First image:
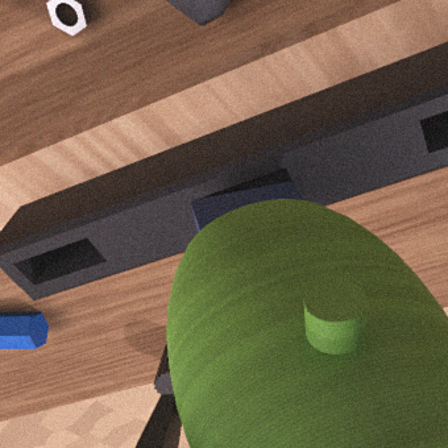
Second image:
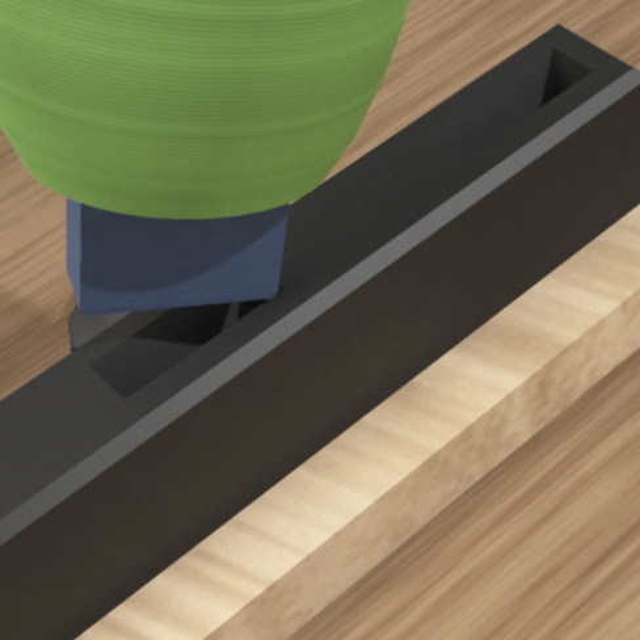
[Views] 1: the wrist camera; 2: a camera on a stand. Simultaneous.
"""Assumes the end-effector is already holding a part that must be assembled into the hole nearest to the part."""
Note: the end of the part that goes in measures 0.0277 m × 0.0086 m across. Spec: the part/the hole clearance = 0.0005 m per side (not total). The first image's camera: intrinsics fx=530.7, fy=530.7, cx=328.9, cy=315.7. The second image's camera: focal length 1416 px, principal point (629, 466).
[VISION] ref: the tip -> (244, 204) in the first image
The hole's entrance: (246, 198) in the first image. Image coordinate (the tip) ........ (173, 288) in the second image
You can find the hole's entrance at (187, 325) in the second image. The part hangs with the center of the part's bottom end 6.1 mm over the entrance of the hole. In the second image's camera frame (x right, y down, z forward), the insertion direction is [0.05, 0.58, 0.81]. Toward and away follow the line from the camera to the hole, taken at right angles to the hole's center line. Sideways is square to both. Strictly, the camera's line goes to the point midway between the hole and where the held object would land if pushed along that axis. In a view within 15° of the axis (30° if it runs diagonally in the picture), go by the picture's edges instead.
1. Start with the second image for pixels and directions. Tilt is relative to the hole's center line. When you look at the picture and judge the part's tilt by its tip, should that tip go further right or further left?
The tip should go further right.
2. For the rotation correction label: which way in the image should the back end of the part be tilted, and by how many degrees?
Left, 21°
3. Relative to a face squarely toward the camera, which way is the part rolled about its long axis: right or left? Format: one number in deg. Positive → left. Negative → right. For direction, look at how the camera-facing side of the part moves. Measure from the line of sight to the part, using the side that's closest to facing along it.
-17
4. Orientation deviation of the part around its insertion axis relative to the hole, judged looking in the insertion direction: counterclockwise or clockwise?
clockwise
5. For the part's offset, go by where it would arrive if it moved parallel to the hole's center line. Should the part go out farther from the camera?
No
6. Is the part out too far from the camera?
Yes
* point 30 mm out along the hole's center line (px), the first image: (231, 264)
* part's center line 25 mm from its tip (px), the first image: (268, 256)
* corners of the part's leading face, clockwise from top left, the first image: (192, 200), (289, 181), (291, 207), (198, 226)
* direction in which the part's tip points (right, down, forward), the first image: [-0.34, -0.64, 0.68]
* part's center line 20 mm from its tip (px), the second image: (181, 174)
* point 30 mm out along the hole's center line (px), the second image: (118, 172)
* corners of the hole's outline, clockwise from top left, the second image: (87, 365), (246, 257), (284, 287), (125, 400)
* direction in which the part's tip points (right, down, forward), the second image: [-0.27, 0.68, 0.68]
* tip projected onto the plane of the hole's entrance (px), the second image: (186, 316)
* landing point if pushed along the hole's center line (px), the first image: (246, 192)
